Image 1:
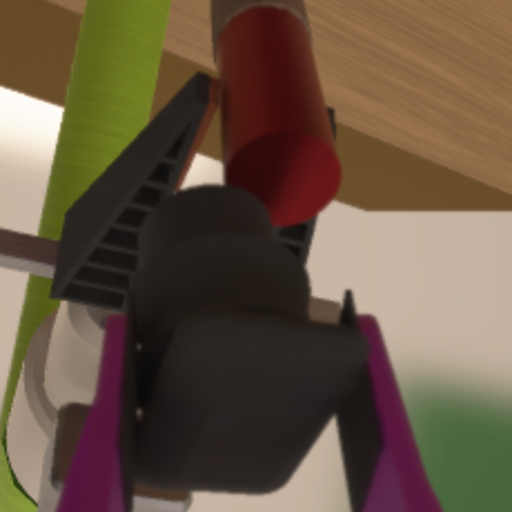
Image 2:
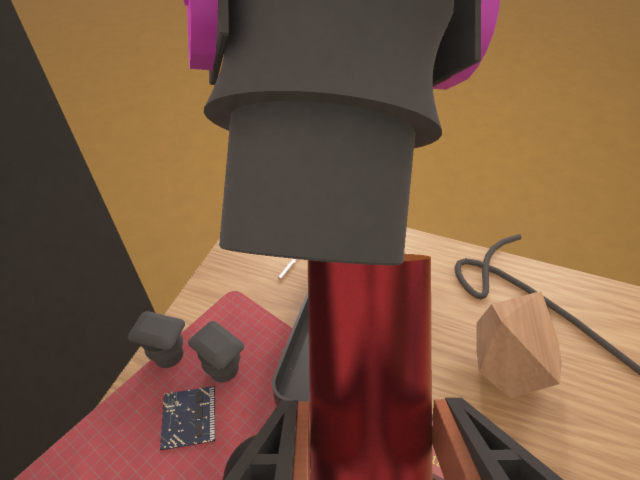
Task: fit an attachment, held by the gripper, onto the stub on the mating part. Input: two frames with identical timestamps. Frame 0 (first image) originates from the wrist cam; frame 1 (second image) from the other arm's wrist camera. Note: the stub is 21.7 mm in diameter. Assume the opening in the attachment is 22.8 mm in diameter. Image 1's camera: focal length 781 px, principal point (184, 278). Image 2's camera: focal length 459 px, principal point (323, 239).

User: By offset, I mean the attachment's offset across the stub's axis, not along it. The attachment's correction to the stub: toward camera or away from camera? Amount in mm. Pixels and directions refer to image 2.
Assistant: Away from camera, 16.1 mm.
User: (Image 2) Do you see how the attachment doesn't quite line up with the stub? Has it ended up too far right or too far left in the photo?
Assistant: It's ended up too far left.
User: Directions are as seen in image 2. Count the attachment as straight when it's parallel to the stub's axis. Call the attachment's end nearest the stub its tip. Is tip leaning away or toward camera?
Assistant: toward
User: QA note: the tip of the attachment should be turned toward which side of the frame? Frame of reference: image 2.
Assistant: Right
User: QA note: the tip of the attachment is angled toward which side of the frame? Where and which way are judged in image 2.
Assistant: Left
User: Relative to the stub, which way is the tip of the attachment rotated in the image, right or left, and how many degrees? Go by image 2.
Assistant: Left, 5.9 degrees
